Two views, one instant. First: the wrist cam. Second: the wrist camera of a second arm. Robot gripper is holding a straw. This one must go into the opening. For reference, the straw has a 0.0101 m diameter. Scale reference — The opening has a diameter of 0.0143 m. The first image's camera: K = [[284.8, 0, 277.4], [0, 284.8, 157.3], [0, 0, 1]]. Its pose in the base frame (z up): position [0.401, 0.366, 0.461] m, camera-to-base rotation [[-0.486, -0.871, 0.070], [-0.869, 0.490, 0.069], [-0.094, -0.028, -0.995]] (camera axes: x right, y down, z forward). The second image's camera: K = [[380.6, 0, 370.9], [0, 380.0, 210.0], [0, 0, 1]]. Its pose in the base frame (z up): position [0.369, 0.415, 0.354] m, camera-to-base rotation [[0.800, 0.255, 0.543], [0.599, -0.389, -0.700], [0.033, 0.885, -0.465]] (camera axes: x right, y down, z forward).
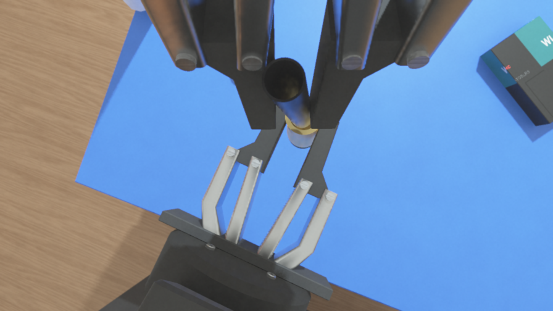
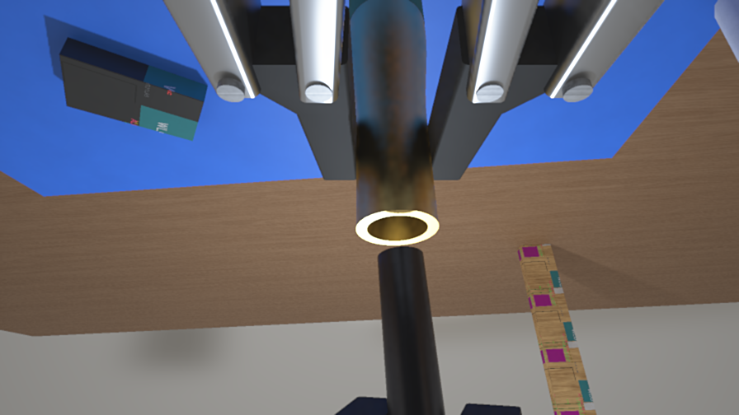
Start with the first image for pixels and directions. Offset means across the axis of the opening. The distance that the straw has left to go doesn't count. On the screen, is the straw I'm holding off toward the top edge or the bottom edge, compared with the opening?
bottom
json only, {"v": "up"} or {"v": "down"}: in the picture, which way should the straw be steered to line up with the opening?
{"v": "up"}
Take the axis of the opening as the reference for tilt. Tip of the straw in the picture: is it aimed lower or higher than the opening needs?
higher
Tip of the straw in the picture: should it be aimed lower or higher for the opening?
lower
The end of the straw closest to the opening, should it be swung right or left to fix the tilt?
It should be swung left.
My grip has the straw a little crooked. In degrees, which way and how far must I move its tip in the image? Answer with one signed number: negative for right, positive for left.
3.4°
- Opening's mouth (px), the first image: (303, 115)
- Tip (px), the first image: (301, 117)
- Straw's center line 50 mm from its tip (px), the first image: (292, 98)
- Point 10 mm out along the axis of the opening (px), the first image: (304, 112)
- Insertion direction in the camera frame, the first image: [0.08, 0.02, 1.00]
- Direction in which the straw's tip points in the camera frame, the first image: [0.14, -0.02, 0.99]
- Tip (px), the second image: (400, 256)
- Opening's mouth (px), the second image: (397, 229)
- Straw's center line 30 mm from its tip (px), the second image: (416, 410)
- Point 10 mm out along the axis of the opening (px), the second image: (399, 270)
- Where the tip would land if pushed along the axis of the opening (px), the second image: (398, 225)
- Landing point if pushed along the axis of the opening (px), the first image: (301, 119)
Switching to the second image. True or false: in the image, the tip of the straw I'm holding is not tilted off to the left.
False
